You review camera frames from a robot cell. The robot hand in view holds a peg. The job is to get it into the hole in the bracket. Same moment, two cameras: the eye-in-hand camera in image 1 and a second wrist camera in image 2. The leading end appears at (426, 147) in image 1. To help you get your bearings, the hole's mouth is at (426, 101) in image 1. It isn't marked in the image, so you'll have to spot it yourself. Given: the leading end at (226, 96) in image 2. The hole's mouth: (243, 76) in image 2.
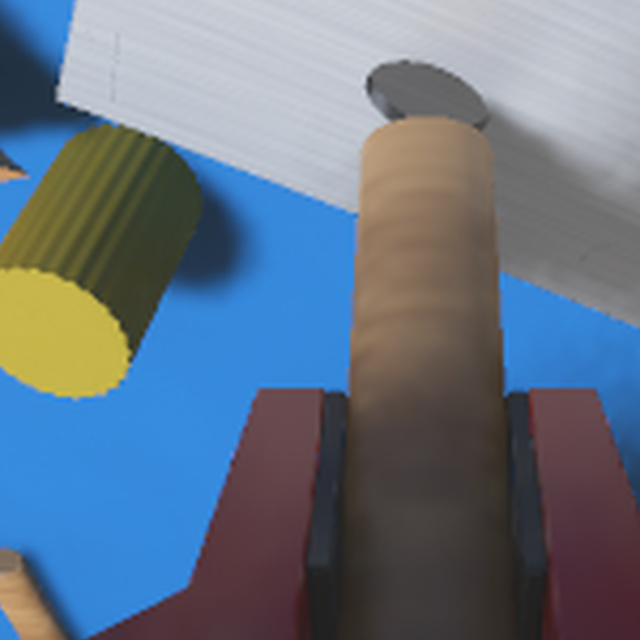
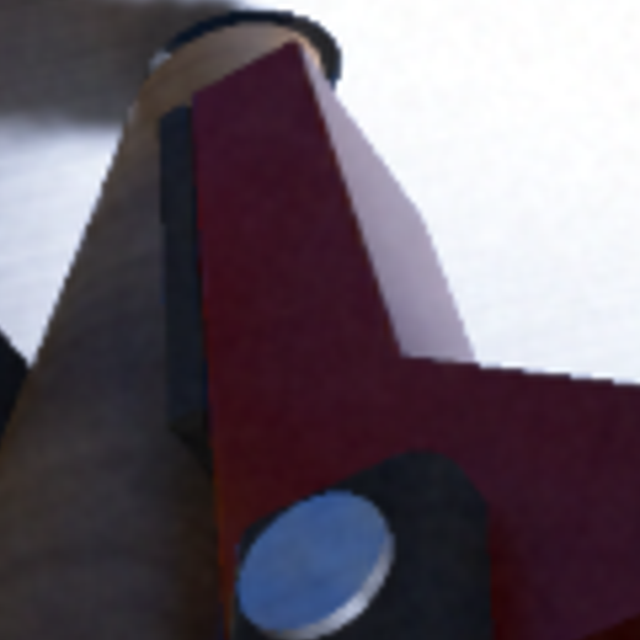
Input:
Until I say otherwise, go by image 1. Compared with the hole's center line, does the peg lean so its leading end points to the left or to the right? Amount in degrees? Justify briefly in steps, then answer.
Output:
Leading end at (426, 147)
30 mm back along its center line: (426, 407)
If it were straight, that would be at (355, 387)
The difference has a component of 74.9 px to the right
At about 13.82 px/mm, that's 74.9 / 13.82 = 5.4 mm
Its rear end leans asin(5.4 / 30) = 10° that way, so its leading end points to the left
Final answer: 10° left
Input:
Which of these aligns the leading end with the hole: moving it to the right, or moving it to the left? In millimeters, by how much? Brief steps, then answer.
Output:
Leading end at (426, 147), hole at (426, 101)
Gap along the axis ≈ 5.6 mm
Pushed straight in, it lands at (437, 114)
Its miss has a component of 13.2 px to the right
Scale that way ≈ 10.77 px/mm
Offset = 13.2 / 10.77 = 1.2 mm
Final answer: 1.2 mm left
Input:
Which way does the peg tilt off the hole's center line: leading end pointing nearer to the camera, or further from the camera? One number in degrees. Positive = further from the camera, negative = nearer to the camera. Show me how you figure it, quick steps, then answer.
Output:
If it were straight, the peg would be seen about 37° from end-on
It's seen about 39° from end-on
Its rear end leans 39 - 37 = 2° further from the camera, so its leading end points nearer to the camera
Final answer: -2
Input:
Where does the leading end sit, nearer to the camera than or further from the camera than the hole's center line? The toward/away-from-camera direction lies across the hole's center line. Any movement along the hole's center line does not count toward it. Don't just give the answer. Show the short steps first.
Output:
Image 1: leading end at (426, 147), hole at (426, 101)
Image 2: leading end at (226, 96), hole at (243, 76)
Let g be the gap along the axis, d the offset away from image 1's camera, and s the offset to the right in image 1
s ≈ 1.2 mm
In image 1 it looks 4.0 mm out along the axis: 0.57 g + 0.82 d - 0.01 s = 4.0
In image 2 it looks 0.8 mm out along the axis: 0.31 g - 0.95 d + 0.01 s = 0.8
Solving: g = 5.6 mm, d = 1.0 mm
Final answer: further
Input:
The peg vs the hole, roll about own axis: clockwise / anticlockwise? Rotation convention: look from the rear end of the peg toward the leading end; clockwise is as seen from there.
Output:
anticlockwise
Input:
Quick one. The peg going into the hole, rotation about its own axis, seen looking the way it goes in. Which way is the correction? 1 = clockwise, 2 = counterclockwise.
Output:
1
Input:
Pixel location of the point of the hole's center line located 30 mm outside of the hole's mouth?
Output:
(357, 320)
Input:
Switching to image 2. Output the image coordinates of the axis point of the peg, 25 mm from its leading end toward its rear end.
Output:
(174, 282)
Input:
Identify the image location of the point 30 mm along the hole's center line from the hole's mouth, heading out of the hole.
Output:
(302, 269)
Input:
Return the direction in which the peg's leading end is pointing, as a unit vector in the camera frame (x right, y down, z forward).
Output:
[0.14, -0.36, 0.92]
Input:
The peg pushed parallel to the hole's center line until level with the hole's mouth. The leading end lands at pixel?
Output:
(218, 67)
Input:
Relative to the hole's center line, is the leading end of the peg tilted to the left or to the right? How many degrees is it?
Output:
10° right
